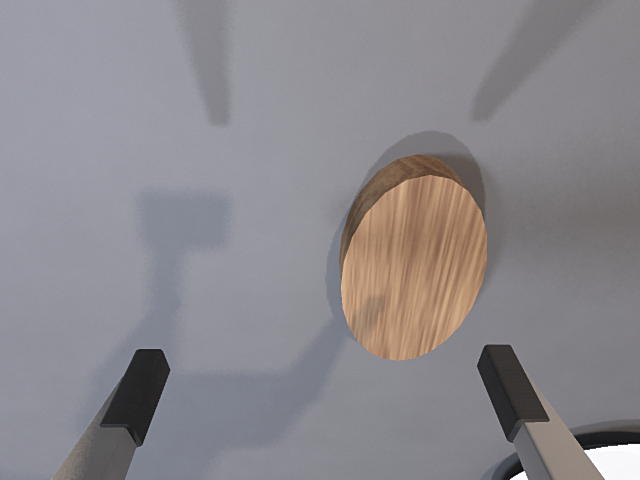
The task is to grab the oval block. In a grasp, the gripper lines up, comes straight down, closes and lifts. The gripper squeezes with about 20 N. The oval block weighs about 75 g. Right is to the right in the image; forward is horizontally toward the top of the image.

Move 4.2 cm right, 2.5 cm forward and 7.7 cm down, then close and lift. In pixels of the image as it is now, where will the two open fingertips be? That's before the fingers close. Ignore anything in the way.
[314, 165] and [528, 162]

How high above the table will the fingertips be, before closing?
0.9 cm

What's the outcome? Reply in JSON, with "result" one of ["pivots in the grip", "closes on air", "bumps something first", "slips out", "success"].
{"result": "slips out"}

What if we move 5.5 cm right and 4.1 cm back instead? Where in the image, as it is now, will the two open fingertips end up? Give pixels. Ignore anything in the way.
[352, 433] and [606, 430]

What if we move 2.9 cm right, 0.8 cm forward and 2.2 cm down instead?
[274, 286] and [552, 282]

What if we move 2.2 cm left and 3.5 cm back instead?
[128, 424] and [390, 421]

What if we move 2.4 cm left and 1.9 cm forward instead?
[54, 313] and [402, 308]

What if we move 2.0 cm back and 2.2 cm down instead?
[200, 344] and [444, 341]
